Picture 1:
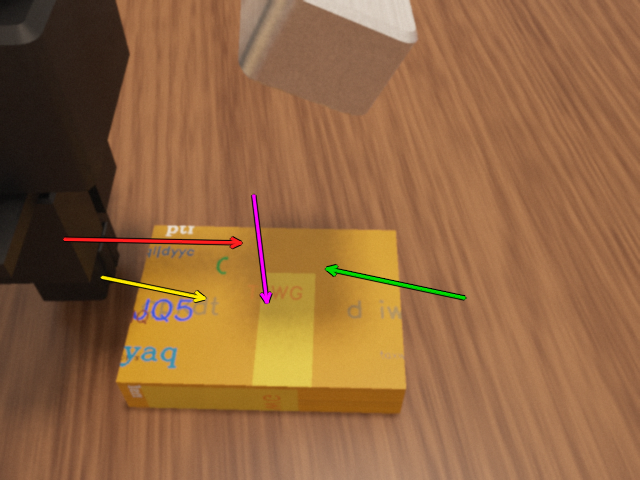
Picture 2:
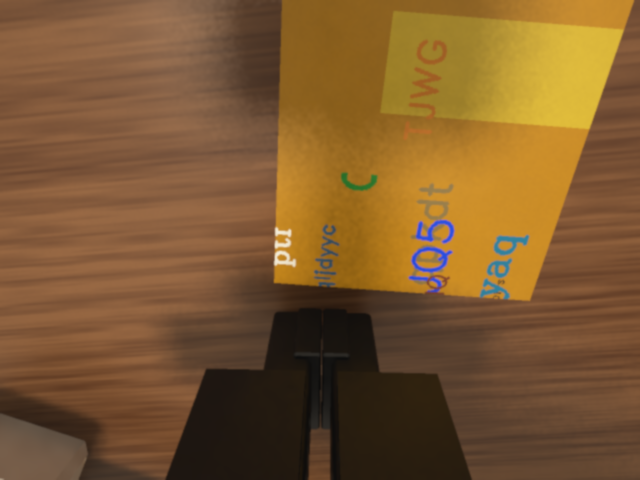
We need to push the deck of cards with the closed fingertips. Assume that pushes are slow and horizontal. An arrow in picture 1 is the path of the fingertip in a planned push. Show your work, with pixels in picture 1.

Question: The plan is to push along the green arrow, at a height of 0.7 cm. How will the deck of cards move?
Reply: Center of mass: [269, 313]
Path: [464, 297] to [327, 268]
Looking along the push, its line passes 2.4 cm right of the center of mass.
Pushing on the right turns it counterclockwise.
Answer: It slides, and turns counterclockwise by about 20° (seen from above).
